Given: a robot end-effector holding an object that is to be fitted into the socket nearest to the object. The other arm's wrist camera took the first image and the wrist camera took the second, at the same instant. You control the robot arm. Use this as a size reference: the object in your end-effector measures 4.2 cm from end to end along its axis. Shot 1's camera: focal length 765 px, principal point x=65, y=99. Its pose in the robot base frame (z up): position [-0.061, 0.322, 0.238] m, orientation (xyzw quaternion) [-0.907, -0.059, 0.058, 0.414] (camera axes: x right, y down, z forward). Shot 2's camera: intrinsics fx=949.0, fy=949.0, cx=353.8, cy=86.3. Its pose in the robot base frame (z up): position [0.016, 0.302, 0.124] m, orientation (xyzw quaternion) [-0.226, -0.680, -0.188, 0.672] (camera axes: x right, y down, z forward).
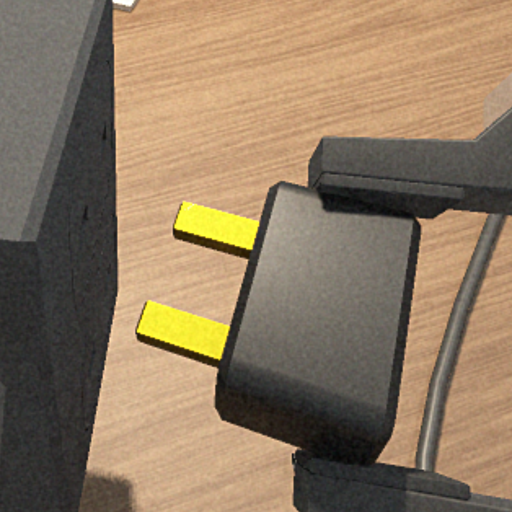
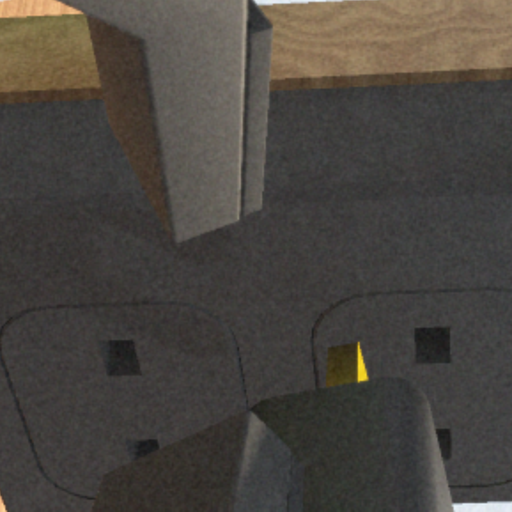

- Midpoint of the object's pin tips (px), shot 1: x=159, y=267
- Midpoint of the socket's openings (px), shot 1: x=93, y=182
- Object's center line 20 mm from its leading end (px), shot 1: x=266, y=299
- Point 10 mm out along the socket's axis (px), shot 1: x=145, y=188
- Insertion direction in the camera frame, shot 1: [-0.98, -0.09, 0.19]
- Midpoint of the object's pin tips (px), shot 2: x=366, y=430
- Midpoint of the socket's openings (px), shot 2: x=433, y=397
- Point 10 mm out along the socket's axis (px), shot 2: x=438, y=453
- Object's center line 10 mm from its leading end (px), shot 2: x=366, y=484
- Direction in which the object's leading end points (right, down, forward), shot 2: [0.01, -0.34, 0.94]
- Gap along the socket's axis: 13.9 mm
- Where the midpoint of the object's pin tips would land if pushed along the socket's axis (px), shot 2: x=365, y=351
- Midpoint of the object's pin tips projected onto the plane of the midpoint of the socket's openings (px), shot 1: x=86, y=257

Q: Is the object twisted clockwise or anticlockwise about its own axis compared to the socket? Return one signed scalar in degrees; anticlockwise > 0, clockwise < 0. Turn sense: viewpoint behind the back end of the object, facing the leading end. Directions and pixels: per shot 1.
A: 9

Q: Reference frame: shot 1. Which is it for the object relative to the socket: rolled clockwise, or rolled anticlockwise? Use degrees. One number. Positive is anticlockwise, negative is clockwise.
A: 9

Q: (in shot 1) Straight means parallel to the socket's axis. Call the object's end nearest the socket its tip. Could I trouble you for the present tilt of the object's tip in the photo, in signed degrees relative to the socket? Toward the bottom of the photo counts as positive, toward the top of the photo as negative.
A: -9°

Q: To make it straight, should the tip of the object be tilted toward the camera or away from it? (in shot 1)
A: The tip should be tilted 7° toward the camera.

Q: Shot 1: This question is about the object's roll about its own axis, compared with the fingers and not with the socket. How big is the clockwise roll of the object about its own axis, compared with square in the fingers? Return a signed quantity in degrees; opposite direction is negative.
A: 21
